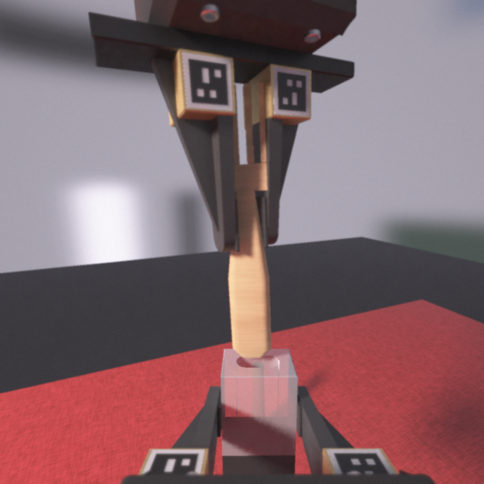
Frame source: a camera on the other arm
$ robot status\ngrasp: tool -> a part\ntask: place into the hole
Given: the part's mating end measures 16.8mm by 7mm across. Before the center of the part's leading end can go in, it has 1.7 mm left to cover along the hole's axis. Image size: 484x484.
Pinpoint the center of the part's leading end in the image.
x=252, y=355
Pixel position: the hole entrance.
x=257, y=361
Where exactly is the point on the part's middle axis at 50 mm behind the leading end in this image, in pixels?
x=247, y=243
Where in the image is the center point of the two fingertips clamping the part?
x=246, y=247
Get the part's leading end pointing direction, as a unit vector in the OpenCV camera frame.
[0.05, 0.98, 0.20]
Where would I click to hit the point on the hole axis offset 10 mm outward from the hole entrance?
x=257, y=339
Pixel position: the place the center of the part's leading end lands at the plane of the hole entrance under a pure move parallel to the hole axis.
x=252, y=358
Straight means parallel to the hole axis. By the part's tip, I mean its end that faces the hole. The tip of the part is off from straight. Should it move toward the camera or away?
toward
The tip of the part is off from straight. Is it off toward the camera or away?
away
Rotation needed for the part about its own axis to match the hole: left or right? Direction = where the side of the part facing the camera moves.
Right
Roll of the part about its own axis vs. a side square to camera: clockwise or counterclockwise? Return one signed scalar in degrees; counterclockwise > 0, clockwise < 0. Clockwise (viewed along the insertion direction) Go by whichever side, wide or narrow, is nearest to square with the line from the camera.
-6
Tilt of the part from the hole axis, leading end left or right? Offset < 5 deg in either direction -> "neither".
neither
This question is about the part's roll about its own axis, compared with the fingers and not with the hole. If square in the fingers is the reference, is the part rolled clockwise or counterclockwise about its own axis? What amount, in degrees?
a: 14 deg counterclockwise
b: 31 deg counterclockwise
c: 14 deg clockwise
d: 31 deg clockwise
d
